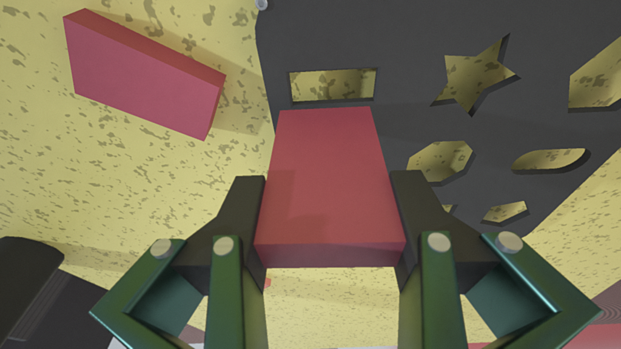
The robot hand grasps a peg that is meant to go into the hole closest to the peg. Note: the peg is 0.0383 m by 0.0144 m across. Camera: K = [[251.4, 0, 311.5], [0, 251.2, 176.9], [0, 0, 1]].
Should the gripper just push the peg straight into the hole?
Not yet. Shift the peg 4.6 mm to the right and 7.5 mm toward the viewer. Then guide it straight in.
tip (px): (324, 122)
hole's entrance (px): (332, 88)
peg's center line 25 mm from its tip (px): (325, 160)
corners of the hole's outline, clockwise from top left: (288, 73), (378, 68), (374, 102), (292, 106)
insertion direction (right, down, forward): [0.02, -0.72, 0.69]
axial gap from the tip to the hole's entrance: 16.3 mm
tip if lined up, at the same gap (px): (334, 106)
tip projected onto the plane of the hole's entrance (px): (324, 103)
